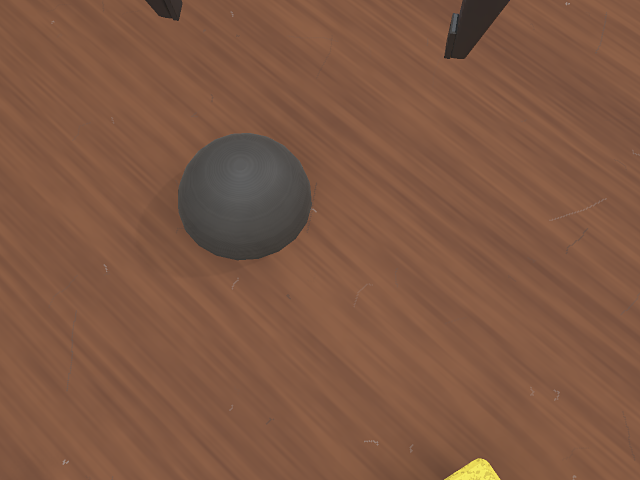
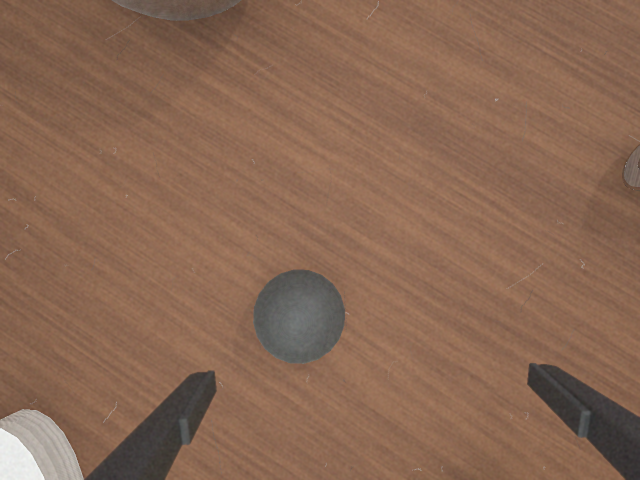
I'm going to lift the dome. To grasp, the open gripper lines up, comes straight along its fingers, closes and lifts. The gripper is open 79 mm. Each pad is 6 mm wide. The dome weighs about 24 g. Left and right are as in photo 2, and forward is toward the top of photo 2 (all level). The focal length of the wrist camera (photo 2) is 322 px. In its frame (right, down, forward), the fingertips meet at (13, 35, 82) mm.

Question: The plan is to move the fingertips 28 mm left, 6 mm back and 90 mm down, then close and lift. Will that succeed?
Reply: No
